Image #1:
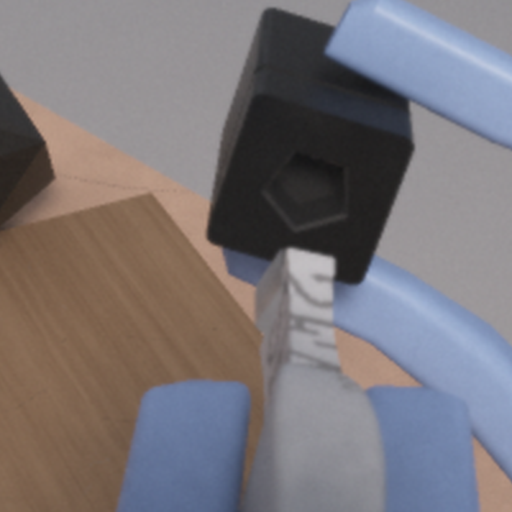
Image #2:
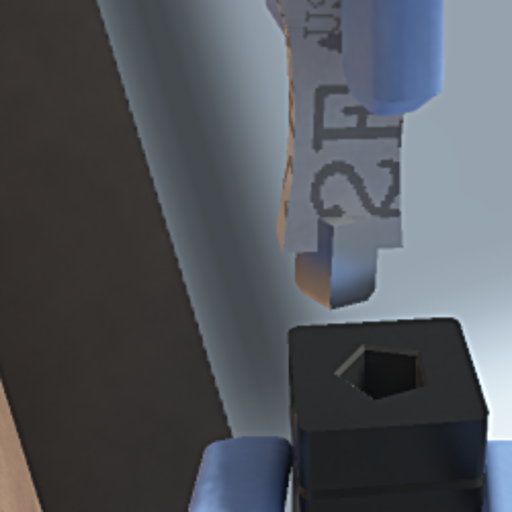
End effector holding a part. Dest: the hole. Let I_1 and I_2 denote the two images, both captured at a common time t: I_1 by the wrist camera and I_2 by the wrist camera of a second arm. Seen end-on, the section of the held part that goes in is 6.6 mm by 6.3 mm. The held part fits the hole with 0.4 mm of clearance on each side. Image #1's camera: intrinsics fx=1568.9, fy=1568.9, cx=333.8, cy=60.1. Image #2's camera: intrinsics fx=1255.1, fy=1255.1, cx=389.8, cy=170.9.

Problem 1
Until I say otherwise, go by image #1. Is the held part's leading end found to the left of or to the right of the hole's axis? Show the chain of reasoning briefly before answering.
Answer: Tip at (296, 277), hole at (308, 191)
Gap along the axis ≈ 8.4 mm
Pushed straight in, it lands at (298, 231)
Its miss has a component of 9.2 px to the left
Scale that way ≈ 11.1 px/mm
Offset = 9.2 / 11.1 = 0.8 mm
Final answer: Left
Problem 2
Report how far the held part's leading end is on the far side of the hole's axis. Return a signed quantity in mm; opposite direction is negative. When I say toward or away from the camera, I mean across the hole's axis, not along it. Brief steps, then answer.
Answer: Image #1: tip at (296, 277), hole at (308, 191)
Image #2: tip at (336, 290), hole at (384, 370)
Let g be the gap along the axis, d the offset away from image #1's camera, and s the offset to the right in image #1
s ≈ -0.8 mm
In image #1 it looks 7.3 mm out along the axis: 0.44 g + 0.9 d + 0.01 s = 7.3
In image #2 it looks 6.4 mm out along the axis: 0.81 g - 0.23 d - 0.53 s = 6.4
Solving: g = 8.5 mm, d = 4.0 mm
Final answer: 4.0
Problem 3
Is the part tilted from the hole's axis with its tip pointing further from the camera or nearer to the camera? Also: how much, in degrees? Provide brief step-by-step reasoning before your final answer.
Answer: If it were straight, the part would be seen about 29° from end-on
It's seen about 27° from end-on
Its tail end leans 29 - 27 = 2° nearer to the camera, so its tip points further from the camera
Final answer: 2° further
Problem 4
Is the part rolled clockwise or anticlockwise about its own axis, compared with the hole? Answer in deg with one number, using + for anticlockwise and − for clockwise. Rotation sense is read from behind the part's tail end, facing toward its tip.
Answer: 4
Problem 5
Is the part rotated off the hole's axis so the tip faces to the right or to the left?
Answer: Left
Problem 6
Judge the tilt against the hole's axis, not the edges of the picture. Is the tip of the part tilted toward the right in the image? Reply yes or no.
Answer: no
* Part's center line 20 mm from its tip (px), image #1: (299, 400)
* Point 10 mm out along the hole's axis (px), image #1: (307, 244)
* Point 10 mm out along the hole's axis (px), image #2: (385, 269)
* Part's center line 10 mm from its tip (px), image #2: (342, 183)
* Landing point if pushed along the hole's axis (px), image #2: (336, 375)
